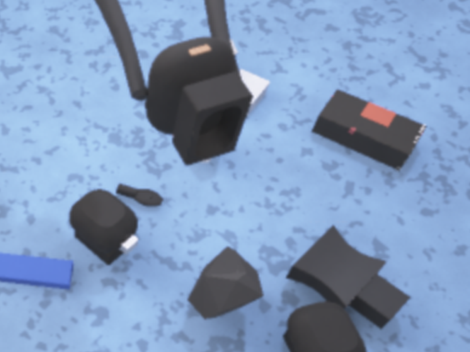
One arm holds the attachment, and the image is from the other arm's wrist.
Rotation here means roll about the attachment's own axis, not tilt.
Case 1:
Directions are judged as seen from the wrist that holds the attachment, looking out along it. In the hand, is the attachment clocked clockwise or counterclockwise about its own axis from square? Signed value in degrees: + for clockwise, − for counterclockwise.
+6.4

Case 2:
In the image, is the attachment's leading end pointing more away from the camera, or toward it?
toward
